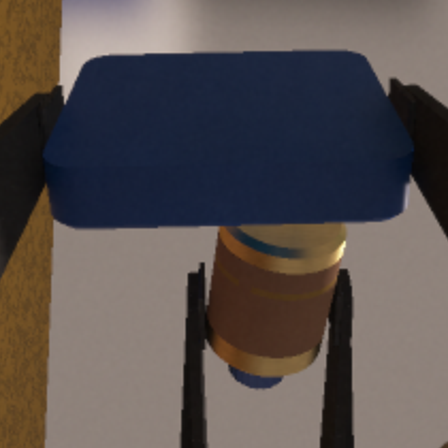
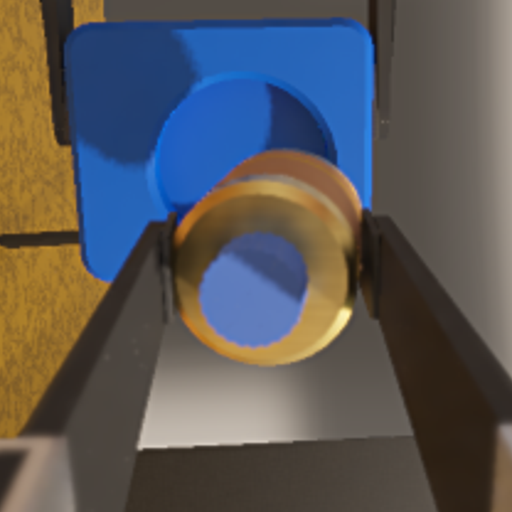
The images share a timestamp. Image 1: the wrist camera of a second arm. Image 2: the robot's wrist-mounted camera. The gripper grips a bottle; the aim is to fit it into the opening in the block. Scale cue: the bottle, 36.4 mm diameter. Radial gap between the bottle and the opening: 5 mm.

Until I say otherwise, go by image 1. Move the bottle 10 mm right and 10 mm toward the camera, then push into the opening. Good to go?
No. That move goes the wrong way. Swing the bottle's tail end 8.3° right, pivoting on its leading end. Shift the bottle 10 mm left and 10 mm toward the camera. Then push it straight in.
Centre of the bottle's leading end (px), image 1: (284, 215)
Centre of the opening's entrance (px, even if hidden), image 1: (247, 150)
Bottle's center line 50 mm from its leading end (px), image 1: (259, 350)
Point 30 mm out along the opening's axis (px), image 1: (248, 247)
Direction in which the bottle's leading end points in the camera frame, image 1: [0.13, -0.90, -0.42]
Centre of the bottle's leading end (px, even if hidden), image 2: (287, 223)
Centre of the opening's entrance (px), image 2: (242, 169)
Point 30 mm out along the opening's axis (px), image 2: (239, 190)
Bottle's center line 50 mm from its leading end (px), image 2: (256, 286)
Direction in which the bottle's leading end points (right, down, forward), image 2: [0.12, -0.28, 0.95]
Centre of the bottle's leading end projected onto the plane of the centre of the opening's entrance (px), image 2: (284, 202)
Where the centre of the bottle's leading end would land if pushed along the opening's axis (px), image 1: (286, 134)
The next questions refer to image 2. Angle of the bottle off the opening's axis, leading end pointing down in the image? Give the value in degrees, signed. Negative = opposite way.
-0.5
